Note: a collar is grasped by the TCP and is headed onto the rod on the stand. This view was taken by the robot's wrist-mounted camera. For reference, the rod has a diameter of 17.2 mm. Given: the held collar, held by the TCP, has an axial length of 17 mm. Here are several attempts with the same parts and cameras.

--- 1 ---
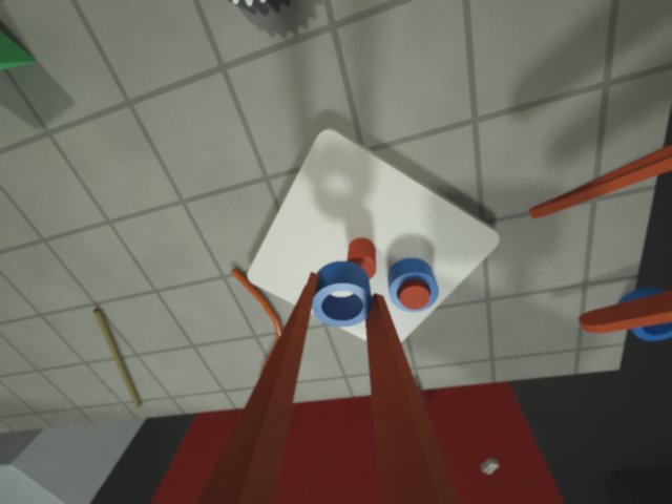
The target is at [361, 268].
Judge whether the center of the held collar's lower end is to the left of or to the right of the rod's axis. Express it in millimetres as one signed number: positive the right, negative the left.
-9.8

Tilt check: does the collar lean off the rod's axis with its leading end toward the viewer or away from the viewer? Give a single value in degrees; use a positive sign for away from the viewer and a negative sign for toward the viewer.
-6

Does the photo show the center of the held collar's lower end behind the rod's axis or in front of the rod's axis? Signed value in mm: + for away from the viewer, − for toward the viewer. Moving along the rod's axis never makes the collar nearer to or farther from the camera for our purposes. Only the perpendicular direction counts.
0.9

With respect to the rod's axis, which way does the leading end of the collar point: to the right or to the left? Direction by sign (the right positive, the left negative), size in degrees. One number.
-6
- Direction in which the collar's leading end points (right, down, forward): [-0.01, -0.57, 0.82]

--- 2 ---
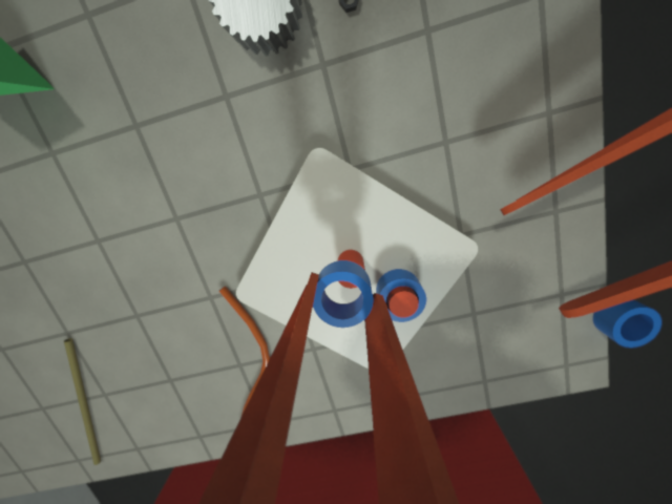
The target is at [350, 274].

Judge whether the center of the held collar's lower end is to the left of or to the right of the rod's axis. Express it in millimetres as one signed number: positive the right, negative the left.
-4.2

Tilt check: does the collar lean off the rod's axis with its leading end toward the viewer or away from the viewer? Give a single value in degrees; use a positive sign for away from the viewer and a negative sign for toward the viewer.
1

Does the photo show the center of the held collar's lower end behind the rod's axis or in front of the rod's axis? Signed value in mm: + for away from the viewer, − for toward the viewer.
0.0

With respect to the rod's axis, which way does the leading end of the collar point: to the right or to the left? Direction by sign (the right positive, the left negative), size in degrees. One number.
1
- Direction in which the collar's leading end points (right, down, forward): [0.05, -0.28, 0.96]

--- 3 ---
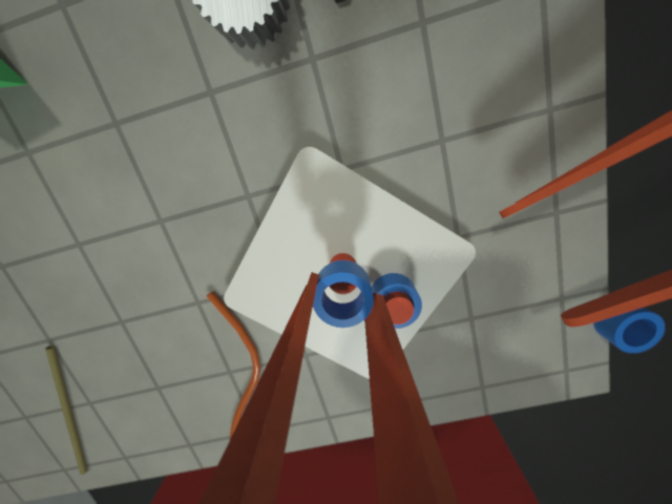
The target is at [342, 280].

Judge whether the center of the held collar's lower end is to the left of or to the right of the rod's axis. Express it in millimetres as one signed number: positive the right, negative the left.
0.0

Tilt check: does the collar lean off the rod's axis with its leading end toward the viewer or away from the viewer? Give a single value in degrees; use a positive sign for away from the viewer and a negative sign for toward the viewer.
0

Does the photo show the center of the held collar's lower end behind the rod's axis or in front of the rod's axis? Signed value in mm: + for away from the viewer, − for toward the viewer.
0.0

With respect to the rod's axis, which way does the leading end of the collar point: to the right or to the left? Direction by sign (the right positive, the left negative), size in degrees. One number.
0
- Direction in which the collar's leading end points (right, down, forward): [0.03, -0.31, 0.95]

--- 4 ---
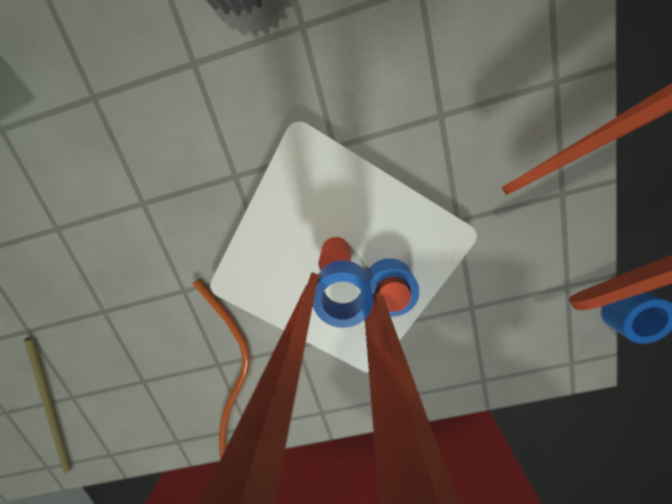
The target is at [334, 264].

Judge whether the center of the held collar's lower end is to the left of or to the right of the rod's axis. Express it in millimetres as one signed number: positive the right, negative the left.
4.6

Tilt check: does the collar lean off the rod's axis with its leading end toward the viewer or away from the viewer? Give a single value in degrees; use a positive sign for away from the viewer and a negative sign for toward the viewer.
0

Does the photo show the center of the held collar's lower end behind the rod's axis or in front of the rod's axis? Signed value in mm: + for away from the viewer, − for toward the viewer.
12.0

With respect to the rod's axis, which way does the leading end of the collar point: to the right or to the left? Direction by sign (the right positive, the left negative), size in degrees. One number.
0
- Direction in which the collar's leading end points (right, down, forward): [0.03, -0.31, 0.95]

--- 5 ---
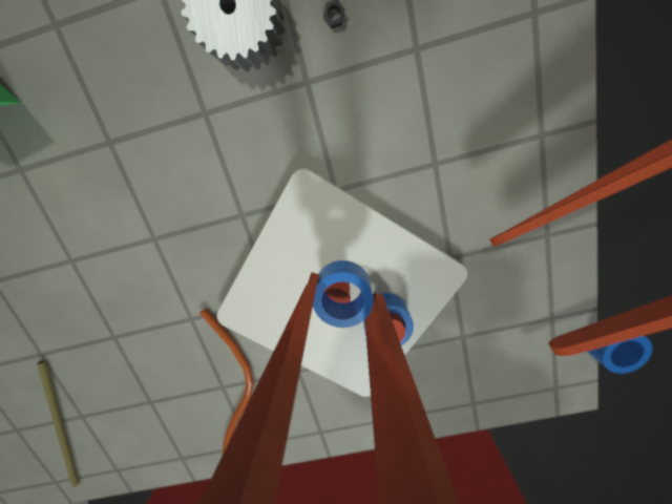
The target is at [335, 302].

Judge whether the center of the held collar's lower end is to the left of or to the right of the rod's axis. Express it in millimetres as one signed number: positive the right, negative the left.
3.8

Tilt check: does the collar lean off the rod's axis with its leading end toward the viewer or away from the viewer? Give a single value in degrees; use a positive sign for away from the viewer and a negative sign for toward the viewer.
0

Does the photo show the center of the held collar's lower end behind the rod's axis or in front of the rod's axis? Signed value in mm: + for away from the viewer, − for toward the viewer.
-12.2

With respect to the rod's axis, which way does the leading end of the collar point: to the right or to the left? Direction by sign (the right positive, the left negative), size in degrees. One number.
0
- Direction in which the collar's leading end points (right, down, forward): [0.03, -0.31, 0.95]

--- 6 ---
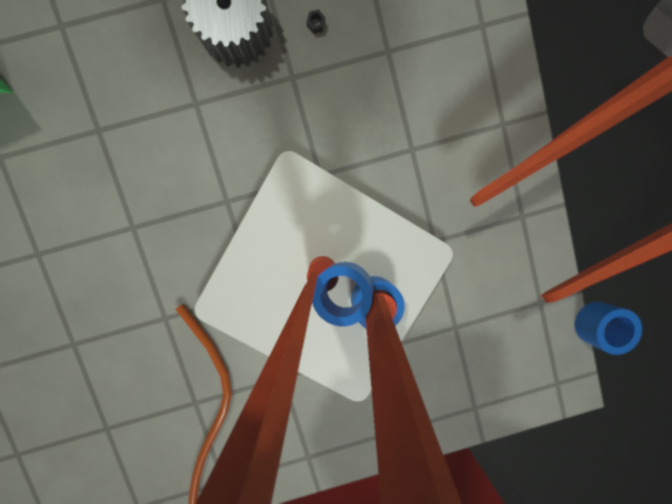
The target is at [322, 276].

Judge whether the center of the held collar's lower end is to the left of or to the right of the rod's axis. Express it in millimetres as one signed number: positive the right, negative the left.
12.0

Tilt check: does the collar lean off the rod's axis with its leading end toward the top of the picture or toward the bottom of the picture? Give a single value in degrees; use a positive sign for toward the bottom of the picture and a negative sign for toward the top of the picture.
0

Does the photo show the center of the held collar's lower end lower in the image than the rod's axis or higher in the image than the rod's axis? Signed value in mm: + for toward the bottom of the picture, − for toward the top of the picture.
6.1

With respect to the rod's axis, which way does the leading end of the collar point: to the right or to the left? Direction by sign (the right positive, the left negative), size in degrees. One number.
12
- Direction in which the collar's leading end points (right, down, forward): [0.16, -0.10, 0.98]

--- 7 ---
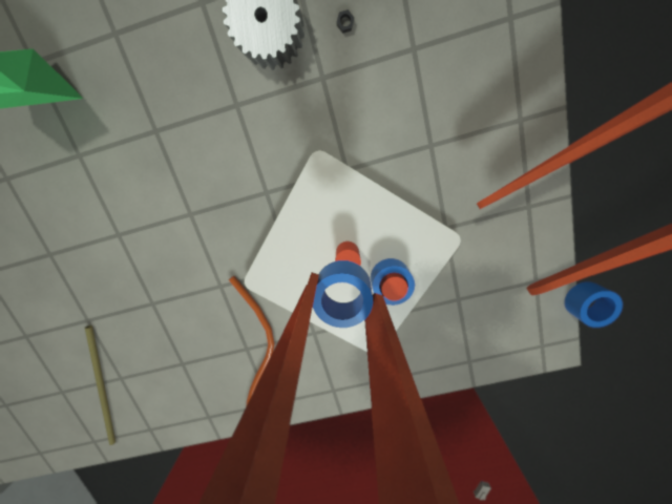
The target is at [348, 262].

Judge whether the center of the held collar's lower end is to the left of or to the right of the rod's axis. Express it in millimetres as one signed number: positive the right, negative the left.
-3.2

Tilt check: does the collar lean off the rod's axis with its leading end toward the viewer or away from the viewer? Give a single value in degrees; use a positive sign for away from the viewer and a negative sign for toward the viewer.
-3

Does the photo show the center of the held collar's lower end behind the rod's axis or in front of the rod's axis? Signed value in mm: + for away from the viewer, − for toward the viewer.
-1.1

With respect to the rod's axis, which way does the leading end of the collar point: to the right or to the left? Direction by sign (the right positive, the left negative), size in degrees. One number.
2
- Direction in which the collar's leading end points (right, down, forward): [0.05, -0.34, 0.94]
